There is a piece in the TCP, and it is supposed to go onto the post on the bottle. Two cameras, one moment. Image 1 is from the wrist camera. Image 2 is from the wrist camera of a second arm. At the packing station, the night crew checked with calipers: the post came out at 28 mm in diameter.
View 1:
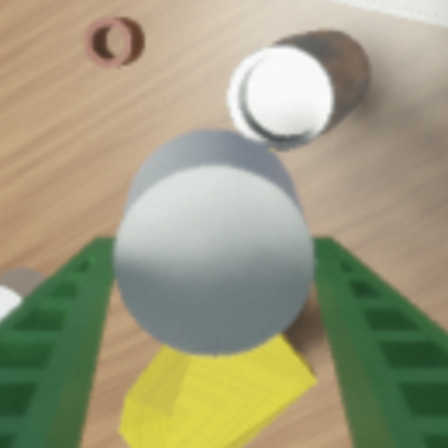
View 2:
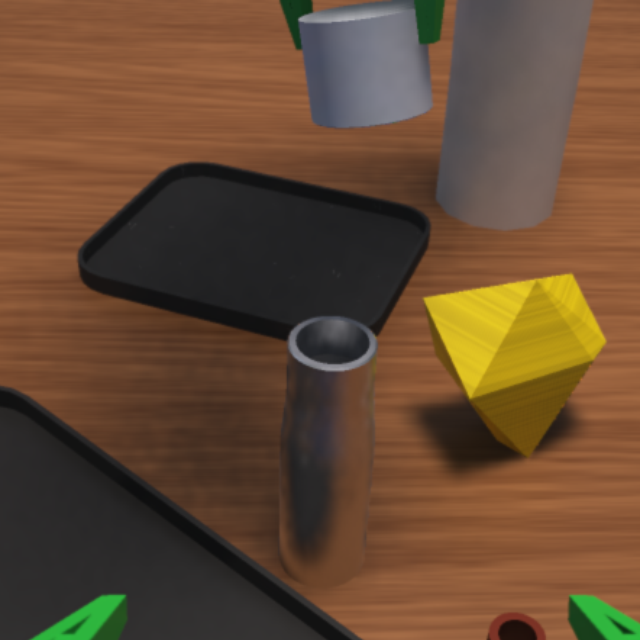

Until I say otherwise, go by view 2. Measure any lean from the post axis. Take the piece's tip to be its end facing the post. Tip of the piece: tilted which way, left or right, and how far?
10° to the right
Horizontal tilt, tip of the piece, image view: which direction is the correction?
Left
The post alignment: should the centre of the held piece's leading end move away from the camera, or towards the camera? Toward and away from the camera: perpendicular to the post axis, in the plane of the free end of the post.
towards
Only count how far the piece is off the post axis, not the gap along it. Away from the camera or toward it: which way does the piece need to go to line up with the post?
toward
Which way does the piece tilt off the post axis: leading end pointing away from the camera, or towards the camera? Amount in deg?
12 degrees towards
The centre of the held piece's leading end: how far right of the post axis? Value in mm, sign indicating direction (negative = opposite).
7
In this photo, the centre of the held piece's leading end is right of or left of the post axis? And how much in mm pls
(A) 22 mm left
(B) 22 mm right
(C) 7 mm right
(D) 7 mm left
C
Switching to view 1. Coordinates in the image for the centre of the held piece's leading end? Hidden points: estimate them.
(213, 212)
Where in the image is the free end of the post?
(279, 98)
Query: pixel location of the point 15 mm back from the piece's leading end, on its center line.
(213, 240)
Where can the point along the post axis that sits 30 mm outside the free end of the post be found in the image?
(256, 111)
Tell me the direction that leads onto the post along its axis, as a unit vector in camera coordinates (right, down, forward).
[0.25, -0.07, 0.97]
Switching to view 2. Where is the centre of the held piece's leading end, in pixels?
(372, 112)
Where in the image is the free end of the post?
(332, 341)
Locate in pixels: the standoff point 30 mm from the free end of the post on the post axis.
(337, 257)
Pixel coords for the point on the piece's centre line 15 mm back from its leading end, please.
(366, 55)
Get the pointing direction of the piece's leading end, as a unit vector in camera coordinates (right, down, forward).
[0.12, 0.87, 0.48]
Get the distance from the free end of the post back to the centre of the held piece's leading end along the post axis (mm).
68
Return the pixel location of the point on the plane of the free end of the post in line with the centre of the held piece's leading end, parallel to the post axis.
(357, 317)
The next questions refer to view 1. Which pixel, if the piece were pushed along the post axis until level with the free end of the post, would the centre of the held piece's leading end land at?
(275, 156)
